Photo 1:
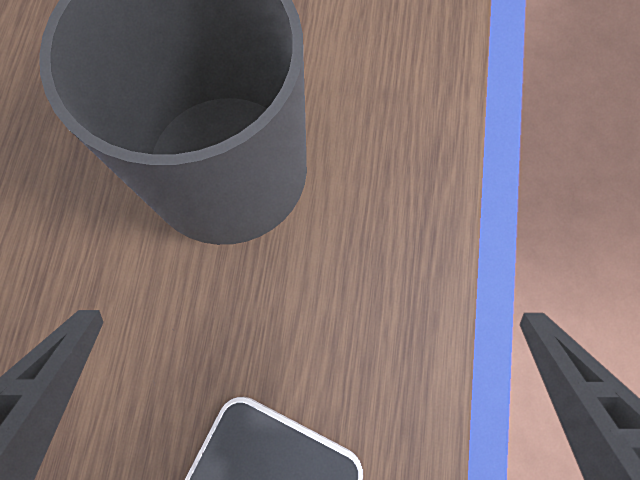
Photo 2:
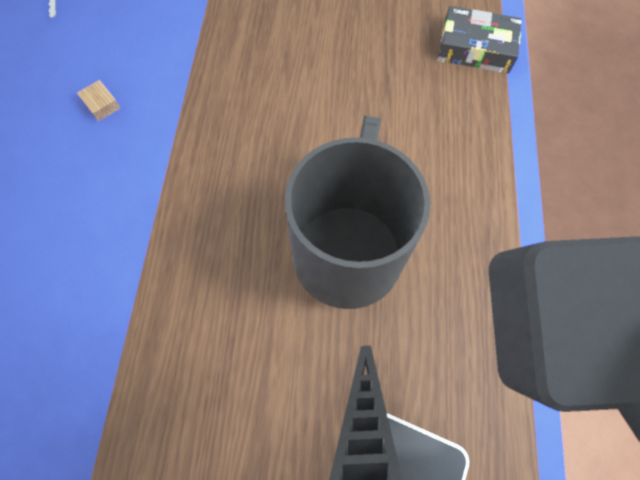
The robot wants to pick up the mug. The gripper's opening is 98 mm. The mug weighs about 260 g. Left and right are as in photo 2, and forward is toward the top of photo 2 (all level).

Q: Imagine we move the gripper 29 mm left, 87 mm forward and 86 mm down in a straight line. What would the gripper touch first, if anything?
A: The mug
